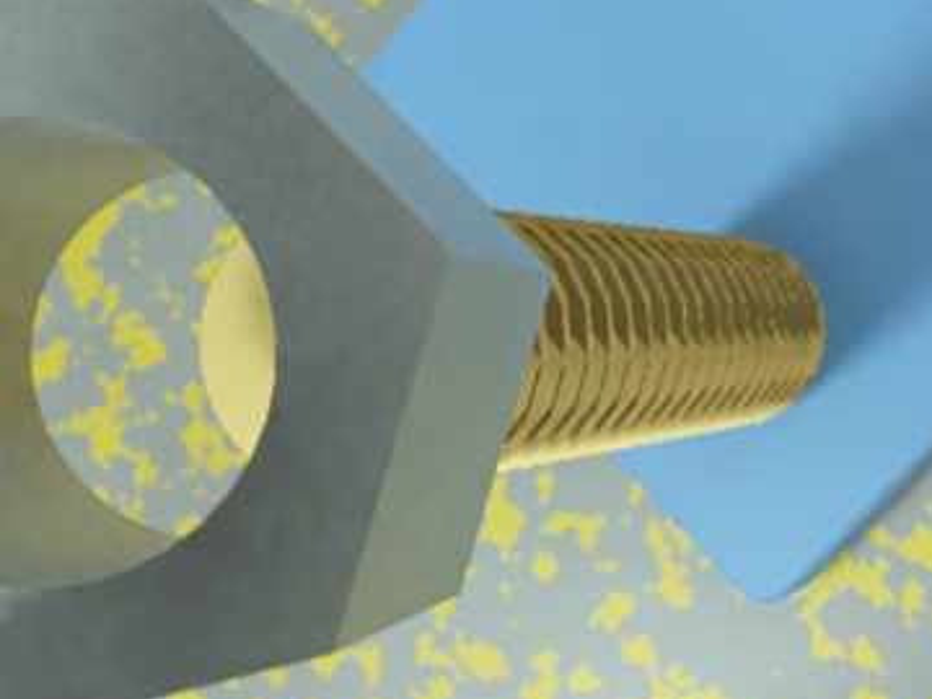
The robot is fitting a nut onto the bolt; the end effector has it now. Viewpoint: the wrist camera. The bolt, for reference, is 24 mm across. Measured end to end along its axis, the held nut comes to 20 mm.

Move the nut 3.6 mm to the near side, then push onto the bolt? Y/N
No. That move goes the wrong way. Swing the nut's back end 15° to the far side, pivoting on its leading end. Shift the nut 3.6 mm to the far side. Then guide it straight on.

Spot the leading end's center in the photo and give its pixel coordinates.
(225, 354)

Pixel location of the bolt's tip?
(323, 346)

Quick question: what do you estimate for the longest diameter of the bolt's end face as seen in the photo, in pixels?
285

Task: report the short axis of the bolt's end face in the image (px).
249

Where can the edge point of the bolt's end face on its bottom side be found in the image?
(330, 488)

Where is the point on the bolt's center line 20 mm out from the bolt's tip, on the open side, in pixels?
(106, 354)

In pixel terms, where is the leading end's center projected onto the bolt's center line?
(178, 351)

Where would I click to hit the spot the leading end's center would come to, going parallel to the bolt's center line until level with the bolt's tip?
(364, 348)
